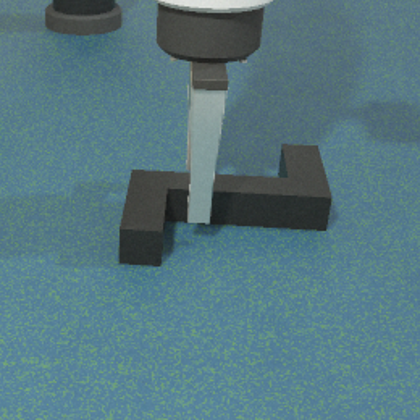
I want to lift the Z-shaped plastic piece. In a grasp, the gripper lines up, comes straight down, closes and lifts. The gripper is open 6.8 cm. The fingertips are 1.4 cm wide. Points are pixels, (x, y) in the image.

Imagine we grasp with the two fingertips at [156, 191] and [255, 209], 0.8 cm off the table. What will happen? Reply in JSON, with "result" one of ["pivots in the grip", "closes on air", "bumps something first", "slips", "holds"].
{"result": "bumps something first"}
